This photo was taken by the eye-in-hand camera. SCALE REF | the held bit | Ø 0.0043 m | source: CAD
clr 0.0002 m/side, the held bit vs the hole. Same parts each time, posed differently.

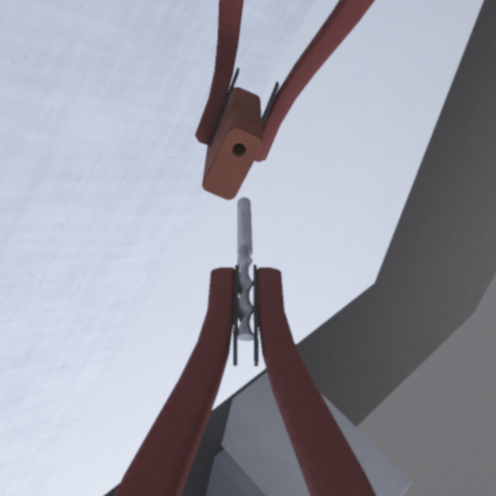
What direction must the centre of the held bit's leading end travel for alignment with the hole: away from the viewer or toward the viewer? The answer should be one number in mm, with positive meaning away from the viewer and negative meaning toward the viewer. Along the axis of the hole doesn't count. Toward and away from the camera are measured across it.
-4.2
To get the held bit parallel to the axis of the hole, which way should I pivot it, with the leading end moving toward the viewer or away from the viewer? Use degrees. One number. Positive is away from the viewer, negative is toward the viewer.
0
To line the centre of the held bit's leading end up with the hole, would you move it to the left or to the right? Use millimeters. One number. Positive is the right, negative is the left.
-1.9
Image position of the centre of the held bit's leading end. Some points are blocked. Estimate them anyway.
(244, 202)

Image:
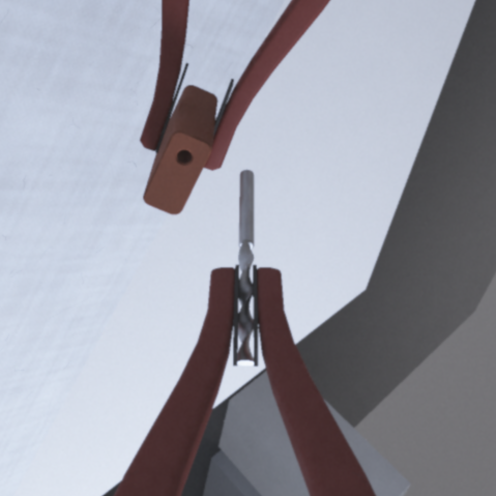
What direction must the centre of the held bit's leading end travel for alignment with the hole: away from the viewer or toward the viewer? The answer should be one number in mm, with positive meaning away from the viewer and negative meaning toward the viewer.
-2.0
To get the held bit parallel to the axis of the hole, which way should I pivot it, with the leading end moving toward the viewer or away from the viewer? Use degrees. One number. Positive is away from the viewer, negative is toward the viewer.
16
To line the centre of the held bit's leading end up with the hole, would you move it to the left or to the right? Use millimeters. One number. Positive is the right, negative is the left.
-19.5
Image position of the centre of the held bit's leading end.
(246, 173)

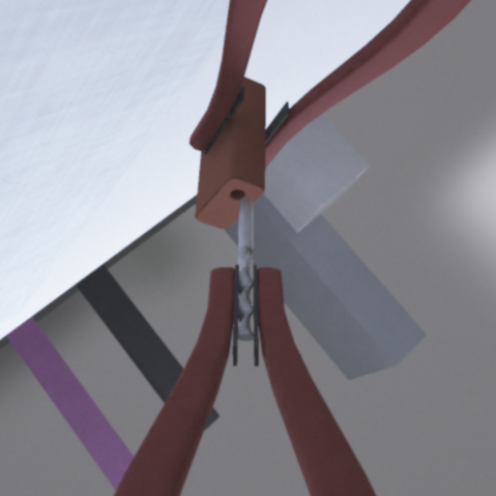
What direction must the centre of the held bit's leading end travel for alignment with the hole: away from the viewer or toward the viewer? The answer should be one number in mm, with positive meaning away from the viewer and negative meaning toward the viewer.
1.9
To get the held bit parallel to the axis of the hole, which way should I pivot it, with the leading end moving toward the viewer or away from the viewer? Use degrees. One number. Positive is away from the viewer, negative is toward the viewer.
-27
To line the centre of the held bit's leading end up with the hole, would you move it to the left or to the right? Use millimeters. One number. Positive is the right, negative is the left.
-2.7
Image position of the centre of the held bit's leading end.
(246, 202)

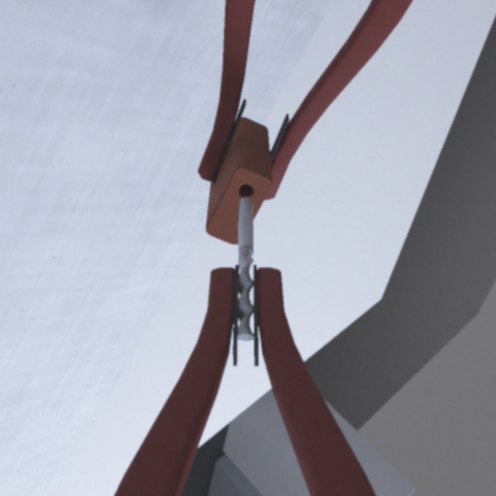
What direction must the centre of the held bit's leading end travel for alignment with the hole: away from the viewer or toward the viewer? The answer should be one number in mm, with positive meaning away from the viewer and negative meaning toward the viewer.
0.0
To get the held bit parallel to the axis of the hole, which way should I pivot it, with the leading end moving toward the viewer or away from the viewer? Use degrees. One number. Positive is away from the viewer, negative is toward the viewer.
0
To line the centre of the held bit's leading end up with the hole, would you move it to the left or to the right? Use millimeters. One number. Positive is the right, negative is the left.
0.0
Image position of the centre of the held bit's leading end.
(246, 202)

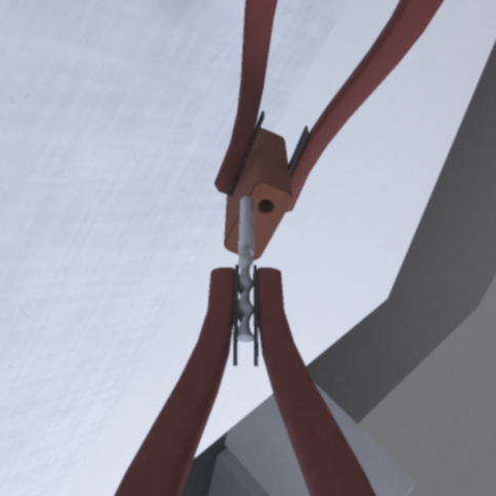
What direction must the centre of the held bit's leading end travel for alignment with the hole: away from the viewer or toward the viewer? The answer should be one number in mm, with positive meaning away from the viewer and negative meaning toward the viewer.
3.0
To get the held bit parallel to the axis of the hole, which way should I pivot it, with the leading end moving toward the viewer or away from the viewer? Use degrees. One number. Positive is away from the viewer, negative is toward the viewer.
0
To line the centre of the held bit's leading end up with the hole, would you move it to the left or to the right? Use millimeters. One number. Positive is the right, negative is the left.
5.9
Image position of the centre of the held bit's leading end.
(247, 201)

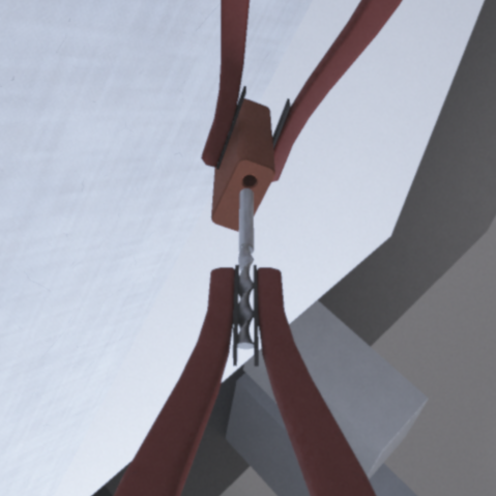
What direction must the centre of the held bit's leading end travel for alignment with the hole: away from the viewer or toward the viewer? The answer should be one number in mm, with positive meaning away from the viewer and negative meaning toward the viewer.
2.2
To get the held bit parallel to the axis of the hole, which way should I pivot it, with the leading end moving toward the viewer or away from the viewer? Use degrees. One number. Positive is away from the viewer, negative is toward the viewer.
-1
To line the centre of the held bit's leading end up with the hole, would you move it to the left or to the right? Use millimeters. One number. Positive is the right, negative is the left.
0.9
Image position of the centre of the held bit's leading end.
(246, 193)

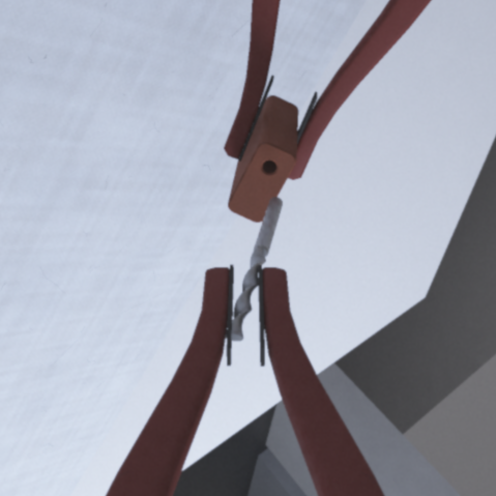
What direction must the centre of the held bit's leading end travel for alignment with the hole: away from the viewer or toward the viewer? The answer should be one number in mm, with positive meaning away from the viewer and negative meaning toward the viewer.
-8.0
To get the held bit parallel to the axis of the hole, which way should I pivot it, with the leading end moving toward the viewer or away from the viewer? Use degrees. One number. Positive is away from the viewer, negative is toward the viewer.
1
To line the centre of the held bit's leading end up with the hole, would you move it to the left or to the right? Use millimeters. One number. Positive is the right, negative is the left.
-3.3
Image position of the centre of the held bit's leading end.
(276, 202)

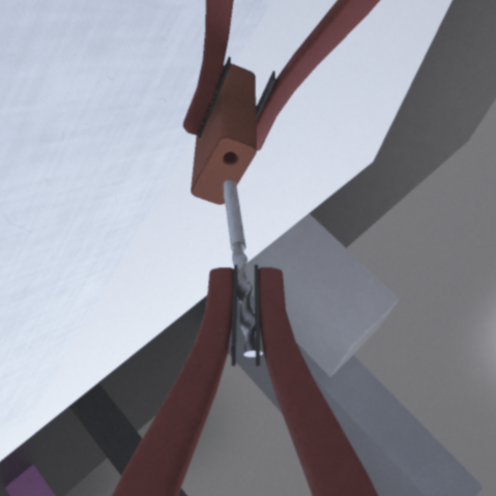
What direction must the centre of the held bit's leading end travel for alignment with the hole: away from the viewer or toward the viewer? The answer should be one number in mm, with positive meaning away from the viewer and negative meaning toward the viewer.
-1.1
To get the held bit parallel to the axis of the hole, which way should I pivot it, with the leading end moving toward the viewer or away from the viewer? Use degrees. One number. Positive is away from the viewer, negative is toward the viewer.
-5
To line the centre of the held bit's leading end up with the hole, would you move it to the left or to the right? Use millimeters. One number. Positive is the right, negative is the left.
0.0
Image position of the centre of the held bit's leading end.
(229, 184)
